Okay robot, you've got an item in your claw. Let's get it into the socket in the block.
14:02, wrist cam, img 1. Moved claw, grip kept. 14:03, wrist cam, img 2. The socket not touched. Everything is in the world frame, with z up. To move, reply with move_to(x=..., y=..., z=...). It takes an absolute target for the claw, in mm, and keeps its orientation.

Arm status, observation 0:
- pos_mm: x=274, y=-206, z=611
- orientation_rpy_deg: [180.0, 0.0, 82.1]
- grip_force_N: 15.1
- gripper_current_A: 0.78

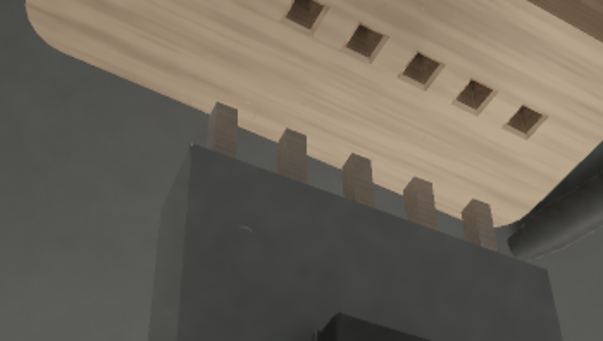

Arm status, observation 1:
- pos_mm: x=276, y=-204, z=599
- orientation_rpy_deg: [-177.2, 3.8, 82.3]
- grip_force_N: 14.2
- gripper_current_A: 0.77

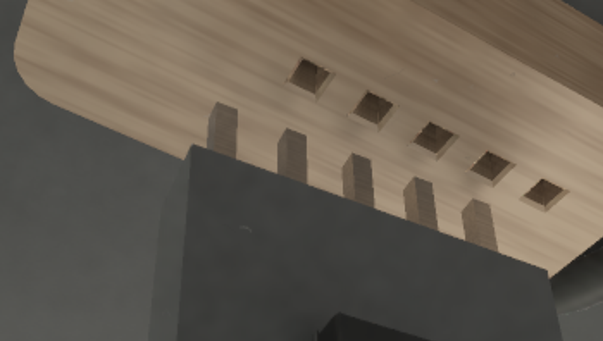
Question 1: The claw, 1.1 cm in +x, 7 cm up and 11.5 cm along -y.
move_to(x=287, y=-319, z=669)
